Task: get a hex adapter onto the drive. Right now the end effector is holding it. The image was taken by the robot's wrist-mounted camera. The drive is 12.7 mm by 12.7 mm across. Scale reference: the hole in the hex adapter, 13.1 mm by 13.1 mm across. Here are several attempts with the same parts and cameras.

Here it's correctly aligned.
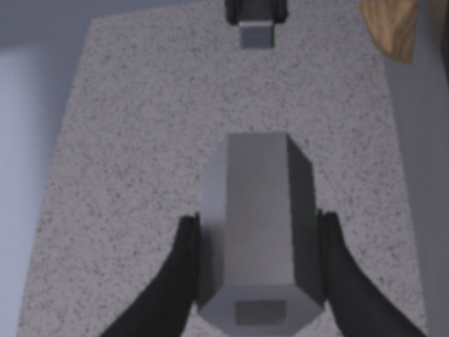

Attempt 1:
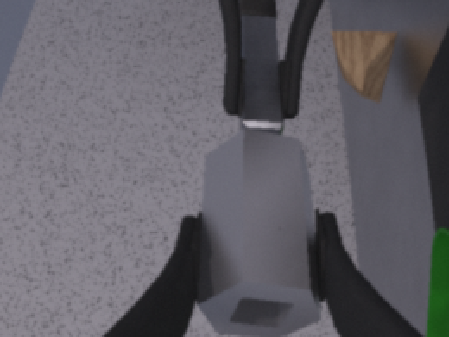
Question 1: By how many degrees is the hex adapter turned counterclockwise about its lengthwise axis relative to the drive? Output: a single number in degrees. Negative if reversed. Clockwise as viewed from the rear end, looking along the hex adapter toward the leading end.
-8.6
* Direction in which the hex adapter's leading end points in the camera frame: [-0.03, -0.82, 0.57]

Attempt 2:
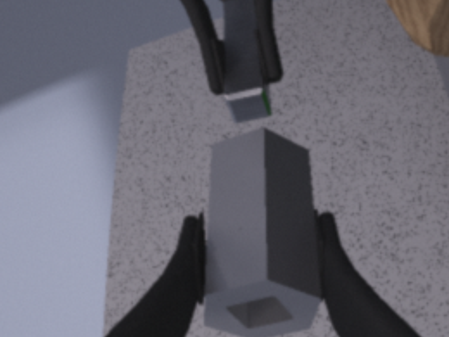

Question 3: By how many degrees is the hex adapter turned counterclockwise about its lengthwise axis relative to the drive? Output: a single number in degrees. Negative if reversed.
10.9
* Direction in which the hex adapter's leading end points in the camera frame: [-0.03, -0.82, 0.57]

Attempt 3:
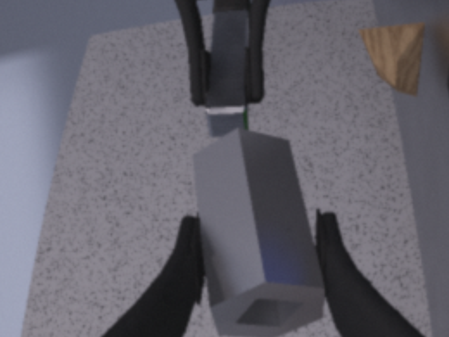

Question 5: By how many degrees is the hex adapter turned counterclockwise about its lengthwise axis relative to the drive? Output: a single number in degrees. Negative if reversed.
-29.0
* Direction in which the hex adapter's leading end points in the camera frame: [-0.17, -0.82, 0.55]

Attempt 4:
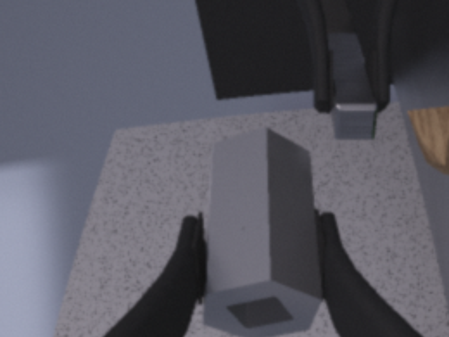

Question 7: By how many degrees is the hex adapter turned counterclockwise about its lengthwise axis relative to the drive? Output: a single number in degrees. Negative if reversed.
20.4
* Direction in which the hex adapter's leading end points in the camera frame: [-0.03, -0.82, 0.57]

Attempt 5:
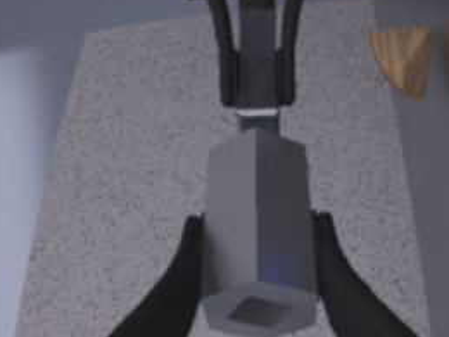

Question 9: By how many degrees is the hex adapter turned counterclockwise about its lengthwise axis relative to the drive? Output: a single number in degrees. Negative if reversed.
-28.5
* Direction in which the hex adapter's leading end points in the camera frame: [-0.03, -0.82, 0.57]

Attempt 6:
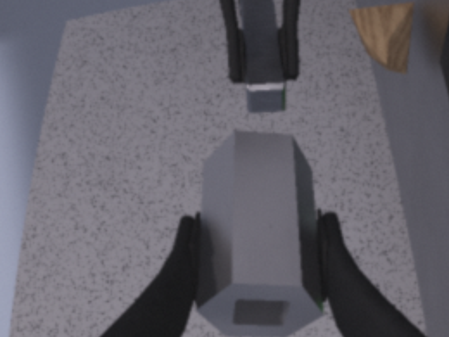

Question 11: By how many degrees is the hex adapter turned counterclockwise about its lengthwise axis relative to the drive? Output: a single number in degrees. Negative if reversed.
-7.7
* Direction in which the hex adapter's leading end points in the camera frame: [-0.03, -0.82, 0.57]

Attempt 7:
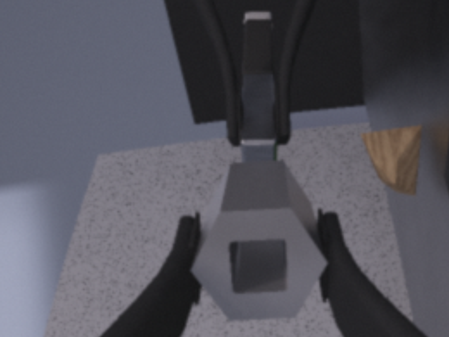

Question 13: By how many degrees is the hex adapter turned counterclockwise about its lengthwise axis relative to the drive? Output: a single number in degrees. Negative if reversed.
1.3
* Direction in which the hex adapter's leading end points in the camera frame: [-0.03, -0.35, 0.94]
